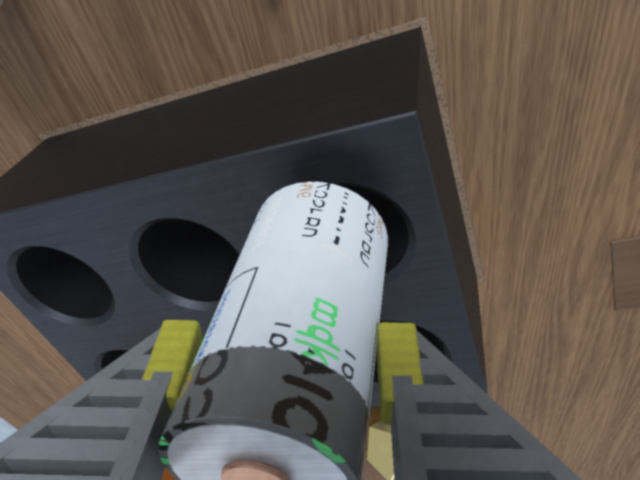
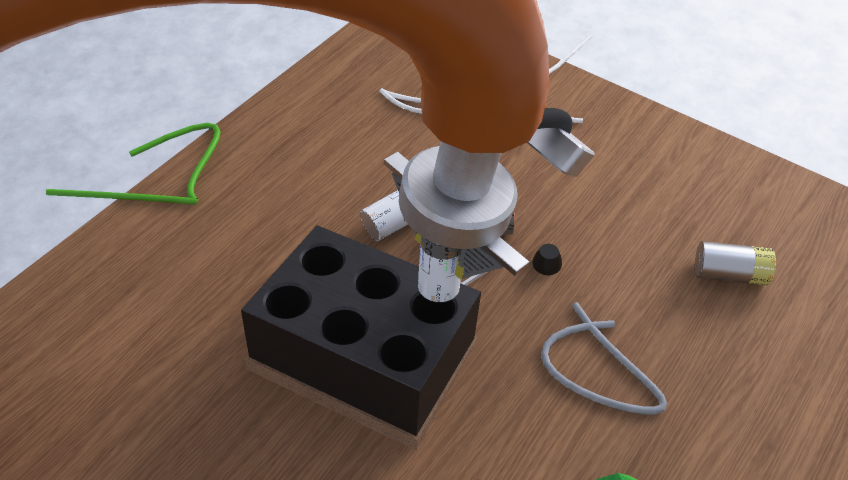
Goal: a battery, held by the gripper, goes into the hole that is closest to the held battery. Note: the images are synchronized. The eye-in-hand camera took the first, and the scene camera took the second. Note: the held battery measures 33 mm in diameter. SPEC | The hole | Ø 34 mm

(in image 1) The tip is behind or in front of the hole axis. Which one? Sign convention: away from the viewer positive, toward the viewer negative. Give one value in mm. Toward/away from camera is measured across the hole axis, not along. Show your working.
Image 1: tip at [320, 237], hole at [345, 241]
Image 2: tip at [438, 286], hole at [433, 305]
Let g be the gap along the axis, d the offset away from image 1's camera, and s the offset to the right in image 1
s ≈ -6.6 mm
In image 1 it looks 0.3 mm out along the axis: 0.64 g + 0.77 d + 0.03 s = 0.3
In image 2 it looks 15.2 mm out along the axis: 0.65 g - 0.48 d - 0.59 s = 15.2
Solving: g = 11.1 mm, d = -8.6 mm
Answer: -8.6

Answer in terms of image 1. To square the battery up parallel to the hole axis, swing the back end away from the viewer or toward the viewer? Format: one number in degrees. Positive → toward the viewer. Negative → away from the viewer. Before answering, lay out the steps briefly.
If it were straight, the battery would be seen about 40° from end-on
It's seen about 40° from end-on
Its back end leans 40 - 40 = 0°
Answer: 0

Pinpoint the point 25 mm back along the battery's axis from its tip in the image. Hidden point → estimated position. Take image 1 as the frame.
[301, 311]

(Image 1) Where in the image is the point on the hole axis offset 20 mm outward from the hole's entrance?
[335, 292]

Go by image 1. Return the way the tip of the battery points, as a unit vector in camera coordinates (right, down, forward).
[0.17, -0.63, 0.76]

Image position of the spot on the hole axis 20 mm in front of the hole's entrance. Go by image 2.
[435, 288]

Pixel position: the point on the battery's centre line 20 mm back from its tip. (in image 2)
[440, 269]

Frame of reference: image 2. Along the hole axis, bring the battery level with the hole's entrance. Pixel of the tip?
[437, 295]

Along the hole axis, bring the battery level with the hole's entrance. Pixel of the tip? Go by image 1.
[327, 211]
